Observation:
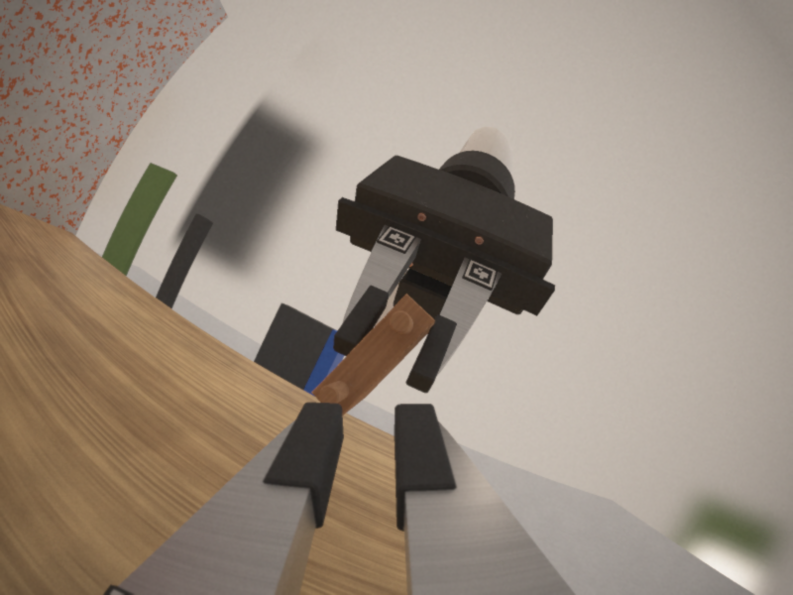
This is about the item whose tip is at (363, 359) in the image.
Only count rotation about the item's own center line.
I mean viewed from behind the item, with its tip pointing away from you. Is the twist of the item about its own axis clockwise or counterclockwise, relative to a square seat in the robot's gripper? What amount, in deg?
Counterclockwise, 20°
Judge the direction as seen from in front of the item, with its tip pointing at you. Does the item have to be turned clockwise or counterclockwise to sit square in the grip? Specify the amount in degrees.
Counterclockwise, 20°
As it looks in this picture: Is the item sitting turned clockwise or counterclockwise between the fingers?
Clockwise
